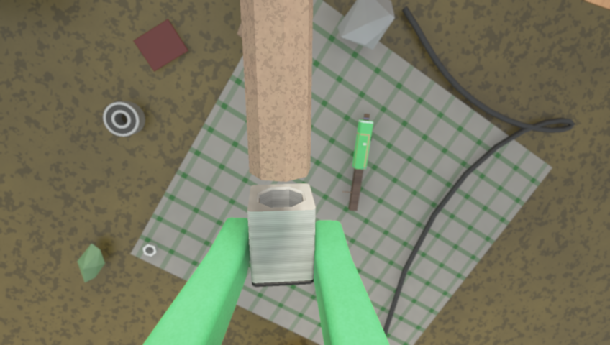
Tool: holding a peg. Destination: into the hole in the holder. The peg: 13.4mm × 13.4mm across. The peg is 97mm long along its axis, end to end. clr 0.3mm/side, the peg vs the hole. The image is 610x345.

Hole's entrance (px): (281, 196)
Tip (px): (280, 170)
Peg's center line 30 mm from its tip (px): (277, 32)
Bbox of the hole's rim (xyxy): [258, 187, 303, 206]
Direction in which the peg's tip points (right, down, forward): [-0.01, 0.94, 0.35]
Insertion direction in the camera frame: [-0.01, 0.94, 0.35]
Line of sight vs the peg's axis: 70°
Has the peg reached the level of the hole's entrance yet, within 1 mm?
No
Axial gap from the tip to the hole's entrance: 17.5 mm
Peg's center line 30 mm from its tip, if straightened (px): (277, 32)
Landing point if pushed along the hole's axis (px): (281, 234)
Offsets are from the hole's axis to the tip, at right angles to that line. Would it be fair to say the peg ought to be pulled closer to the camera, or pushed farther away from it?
pushed
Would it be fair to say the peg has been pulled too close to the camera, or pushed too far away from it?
pulled
